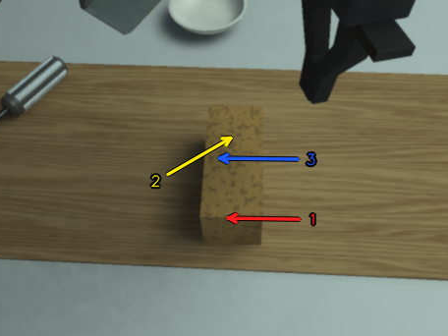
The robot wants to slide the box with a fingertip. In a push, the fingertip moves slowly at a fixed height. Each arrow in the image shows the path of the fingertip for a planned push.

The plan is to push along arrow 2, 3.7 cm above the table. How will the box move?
It slides, and turns clockwise by about 25° (seen from above).
